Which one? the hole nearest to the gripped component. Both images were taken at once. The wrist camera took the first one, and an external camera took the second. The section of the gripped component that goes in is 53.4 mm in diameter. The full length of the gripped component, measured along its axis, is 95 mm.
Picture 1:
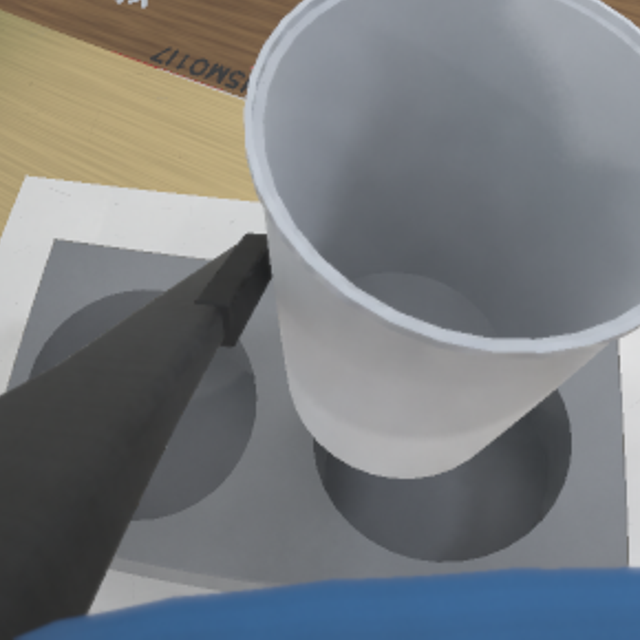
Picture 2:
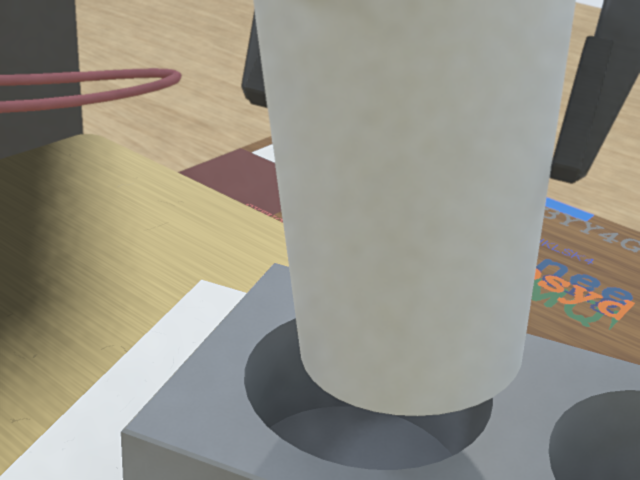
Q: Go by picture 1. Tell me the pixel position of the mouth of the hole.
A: (443, 435)
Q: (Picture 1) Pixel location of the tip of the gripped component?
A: (400, 369)
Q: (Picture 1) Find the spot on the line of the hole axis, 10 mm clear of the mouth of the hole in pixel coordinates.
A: (445, 424)
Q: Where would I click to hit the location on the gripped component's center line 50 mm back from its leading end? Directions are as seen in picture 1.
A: (438, 273)
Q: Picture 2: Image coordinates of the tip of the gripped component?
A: (410, 346)
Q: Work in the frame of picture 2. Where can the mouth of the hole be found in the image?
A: (368, 379)
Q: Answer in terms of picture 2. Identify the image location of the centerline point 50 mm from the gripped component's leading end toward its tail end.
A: (411, 153)
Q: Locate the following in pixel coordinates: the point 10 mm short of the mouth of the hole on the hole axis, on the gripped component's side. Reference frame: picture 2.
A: (372, 349)
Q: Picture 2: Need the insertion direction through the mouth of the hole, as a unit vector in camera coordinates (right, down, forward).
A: [-0.08, 0.87, 0.49]
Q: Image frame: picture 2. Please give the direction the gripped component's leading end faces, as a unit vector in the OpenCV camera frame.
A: [0.04, 0.89, 0.45]
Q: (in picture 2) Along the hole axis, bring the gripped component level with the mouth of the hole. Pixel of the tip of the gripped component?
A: (399, 413)
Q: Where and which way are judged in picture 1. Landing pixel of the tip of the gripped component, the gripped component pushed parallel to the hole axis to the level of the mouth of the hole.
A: (400, 399)
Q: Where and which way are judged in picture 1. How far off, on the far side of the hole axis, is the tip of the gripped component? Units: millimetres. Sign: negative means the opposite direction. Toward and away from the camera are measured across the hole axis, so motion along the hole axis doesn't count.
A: +9
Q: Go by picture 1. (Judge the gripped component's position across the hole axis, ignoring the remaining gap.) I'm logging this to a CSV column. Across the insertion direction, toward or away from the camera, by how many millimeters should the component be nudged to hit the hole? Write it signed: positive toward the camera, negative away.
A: 9
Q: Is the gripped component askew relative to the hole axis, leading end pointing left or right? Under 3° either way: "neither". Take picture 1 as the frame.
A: left
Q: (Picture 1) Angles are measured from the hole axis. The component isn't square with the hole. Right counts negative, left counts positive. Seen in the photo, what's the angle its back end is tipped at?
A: -7°
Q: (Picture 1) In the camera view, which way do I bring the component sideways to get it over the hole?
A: To the right
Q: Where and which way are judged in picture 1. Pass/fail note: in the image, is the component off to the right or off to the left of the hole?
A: Off to the left
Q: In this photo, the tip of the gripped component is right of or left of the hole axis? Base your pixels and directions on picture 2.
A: right
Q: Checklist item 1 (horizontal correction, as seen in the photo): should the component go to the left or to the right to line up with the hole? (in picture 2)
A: Left
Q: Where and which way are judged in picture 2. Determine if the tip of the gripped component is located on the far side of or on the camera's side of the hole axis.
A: camera's side
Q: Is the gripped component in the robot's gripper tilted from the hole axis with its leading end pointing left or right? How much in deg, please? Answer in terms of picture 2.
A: right, 7°
